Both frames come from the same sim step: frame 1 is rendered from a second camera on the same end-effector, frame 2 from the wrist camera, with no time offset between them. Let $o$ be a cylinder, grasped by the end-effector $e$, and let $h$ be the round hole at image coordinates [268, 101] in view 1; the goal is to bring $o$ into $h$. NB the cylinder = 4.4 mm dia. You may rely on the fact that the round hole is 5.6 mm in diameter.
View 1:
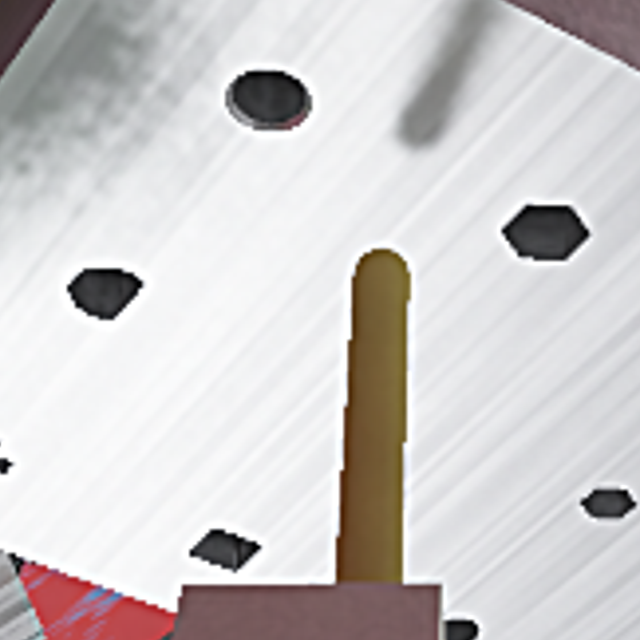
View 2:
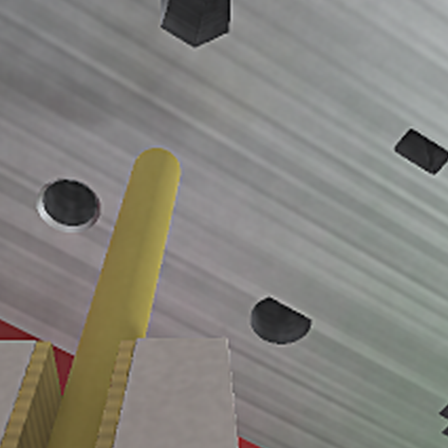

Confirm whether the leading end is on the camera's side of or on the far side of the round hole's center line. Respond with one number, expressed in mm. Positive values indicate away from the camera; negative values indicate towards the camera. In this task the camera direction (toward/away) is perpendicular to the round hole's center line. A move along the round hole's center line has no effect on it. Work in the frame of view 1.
+9.5

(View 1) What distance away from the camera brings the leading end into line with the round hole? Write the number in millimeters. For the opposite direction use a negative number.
-9.5

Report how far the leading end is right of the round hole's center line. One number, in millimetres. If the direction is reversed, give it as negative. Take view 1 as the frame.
+9.9

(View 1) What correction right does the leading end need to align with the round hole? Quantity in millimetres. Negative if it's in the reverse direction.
-9.9

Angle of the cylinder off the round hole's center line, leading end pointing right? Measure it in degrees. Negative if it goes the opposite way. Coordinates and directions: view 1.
-1.4
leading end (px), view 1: (382, 255)
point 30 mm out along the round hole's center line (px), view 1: (218, 429)
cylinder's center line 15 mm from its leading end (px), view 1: (375, 416)
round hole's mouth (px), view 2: (68, 206)
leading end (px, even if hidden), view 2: (159, 160)
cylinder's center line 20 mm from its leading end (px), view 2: (128, 280)
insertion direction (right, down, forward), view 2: [0.02, -0.53, 0.85]
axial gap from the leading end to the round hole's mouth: 5.7 mm
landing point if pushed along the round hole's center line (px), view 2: (166, 132)
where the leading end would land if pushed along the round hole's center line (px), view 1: (386, 201)

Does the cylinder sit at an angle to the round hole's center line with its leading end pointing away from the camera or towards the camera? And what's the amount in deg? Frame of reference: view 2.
1.4 deg away
